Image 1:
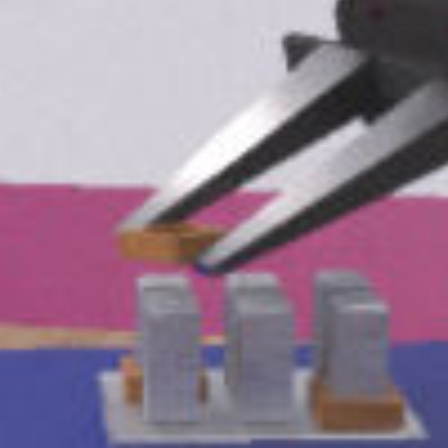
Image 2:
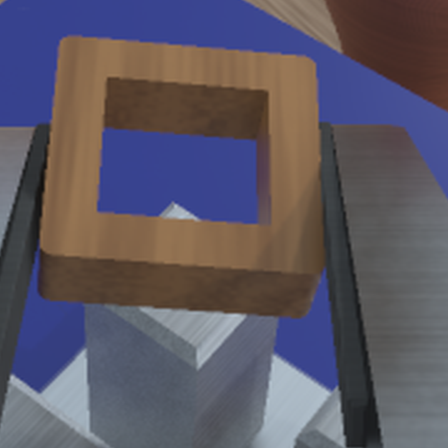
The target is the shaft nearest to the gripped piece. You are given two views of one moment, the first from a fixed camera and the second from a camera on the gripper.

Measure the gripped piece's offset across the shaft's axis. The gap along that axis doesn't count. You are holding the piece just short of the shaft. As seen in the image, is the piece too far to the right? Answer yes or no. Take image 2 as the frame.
No

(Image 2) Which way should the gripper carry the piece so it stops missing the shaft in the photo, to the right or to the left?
It should carry it to the right.

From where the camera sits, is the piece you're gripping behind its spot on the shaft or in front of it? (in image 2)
In front

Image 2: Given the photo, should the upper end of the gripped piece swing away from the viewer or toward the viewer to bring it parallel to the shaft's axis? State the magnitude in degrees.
3.1° away

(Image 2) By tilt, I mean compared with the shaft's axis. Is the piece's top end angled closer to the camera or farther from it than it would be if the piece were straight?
It's angled closer to the camera.

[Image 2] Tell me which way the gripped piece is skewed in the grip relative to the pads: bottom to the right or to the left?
Left
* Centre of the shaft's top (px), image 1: (172, 303)
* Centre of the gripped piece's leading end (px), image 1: (178, 257)
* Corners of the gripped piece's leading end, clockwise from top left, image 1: (117, 257), (180, 248), (240, 256), (175, 266)
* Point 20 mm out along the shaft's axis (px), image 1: (173, 237)
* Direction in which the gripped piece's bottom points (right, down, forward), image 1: [0.03, 0.98, 0.19]
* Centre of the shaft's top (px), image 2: (185, 275)
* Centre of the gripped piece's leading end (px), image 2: (177, 198)
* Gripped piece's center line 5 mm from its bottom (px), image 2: (182, 167)
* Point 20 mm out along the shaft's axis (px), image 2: (191, 151)
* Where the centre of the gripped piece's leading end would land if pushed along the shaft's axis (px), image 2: (174, 281)
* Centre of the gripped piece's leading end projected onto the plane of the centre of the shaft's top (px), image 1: (177, 303)

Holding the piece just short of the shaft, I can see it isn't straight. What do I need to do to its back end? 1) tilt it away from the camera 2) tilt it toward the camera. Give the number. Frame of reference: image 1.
2
